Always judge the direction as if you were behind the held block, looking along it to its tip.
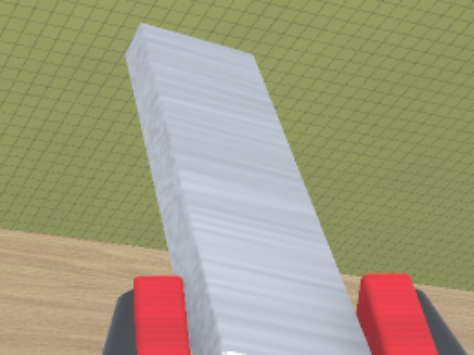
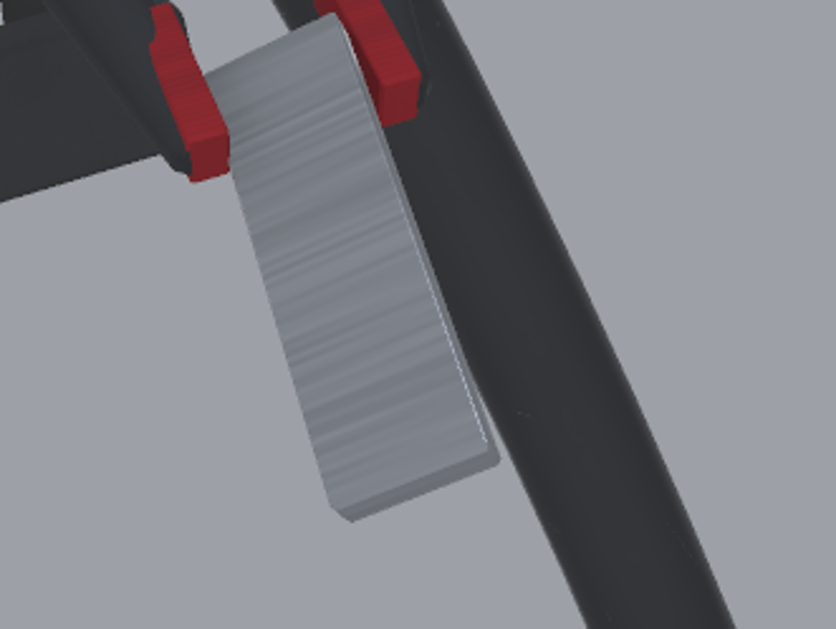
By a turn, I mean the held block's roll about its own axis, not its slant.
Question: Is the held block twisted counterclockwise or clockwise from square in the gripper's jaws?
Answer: clockwise

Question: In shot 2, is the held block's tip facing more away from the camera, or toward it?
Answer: toward
